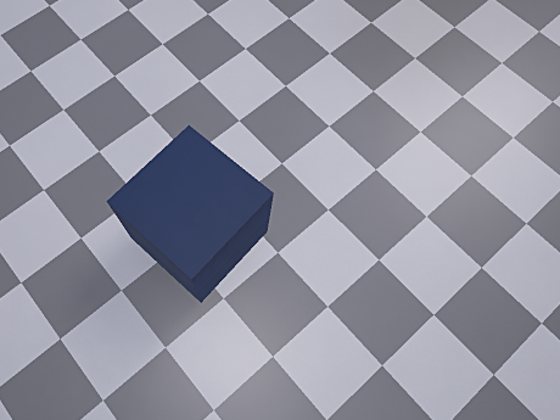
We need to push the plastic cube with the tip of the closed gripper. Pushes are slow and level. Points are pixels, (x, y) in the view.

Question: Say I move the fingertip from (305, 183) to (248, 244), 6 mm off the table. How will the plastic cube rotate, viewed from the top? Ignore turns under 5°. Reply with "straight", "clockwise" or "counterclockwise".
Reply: clockwise
